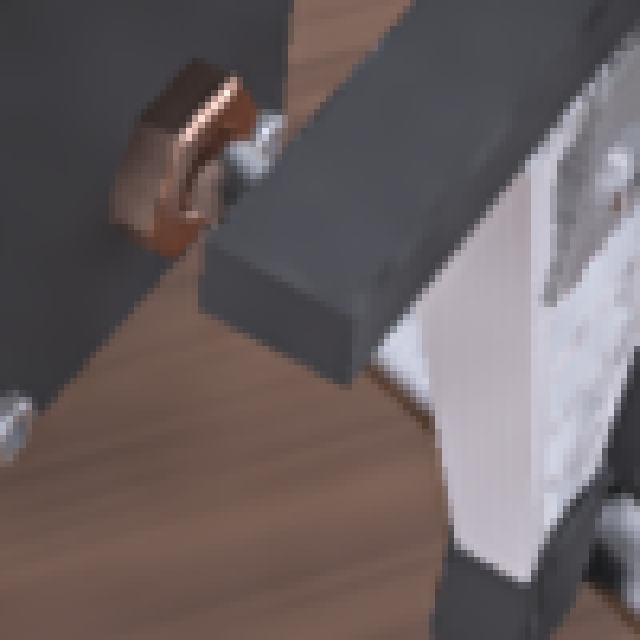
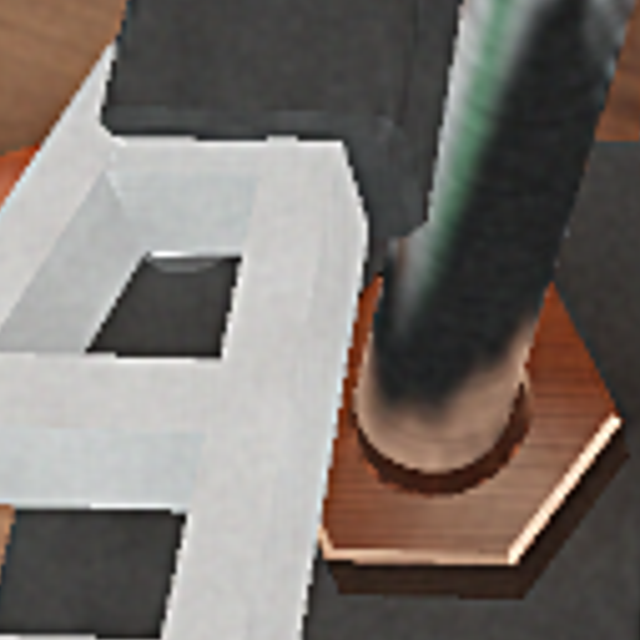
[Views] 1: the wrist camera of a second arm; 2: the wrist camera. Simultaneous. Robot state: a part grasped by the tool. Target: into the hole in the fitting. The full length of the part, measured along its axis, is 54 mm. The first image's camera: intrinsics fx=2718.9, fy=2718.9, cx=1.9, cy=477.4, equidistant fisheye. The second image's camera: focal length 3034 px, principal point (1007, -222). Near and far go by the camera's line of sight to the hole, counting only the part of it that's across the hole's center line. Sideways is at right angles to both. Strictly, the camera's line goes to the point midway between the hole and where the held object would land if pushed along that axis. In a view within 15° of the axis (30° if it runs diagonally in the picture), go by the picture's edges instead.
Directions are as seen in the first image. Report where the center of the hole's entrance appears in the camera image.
(207, 171)

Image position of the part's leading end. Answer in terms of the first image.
(222, 176)

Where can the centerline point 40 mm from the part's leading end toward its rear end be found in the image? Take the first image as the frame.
(562, 496)

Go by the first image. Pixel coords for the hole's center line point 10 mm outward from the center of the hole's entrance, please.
(309, 224)

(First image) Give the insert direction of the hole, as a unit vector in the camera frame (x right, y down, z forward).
[-0.81, -0.47, 0.35]

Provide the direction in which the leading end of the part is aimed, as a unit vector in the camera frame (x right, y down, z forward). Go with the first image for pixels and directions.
[-0.64, -0.67, 0.39]

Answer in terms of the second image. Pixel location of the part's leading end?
(433, 401)

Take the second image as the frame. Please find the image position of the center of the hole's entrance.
(441, 411)

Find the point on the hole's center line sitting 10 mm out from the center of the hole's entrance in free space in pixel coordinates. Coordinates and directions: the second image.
(411, 314)

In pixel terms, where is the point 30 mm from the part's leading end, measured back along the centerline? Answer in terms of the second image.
(530, 39)

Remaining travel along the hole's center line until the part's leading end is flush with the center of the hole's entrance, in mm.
1 mm

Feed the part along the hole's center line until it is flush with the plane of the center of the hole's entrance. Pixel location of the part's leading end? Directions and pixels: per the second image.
(436, 413)

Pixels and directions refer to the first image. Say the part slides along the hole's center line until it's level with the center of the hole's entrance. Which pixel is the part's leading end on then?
(208, 169)

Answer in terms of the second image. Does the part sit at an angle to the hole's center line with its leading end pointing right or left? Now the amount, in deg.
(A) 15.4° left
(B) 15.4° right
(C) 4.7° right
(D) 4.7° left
A

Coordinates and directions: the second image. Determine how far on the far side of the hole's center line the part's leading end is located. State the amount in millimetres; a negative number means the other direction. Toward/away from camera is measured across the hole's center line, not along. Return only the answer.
0

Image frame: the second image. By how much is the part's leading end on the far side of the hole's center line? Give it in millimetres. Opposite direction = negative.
0

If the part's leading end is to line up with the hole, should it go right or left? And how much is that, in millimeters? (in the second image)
0 mm

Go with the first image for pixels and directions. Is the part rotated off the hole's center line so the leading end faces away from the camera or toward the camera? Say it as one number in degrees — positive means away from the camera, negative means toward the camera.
5.7

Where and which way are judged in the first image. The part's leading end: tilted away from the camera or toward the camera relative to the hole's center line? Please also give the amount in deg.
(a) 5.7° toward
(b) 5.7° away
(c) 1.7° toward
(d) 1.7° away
b
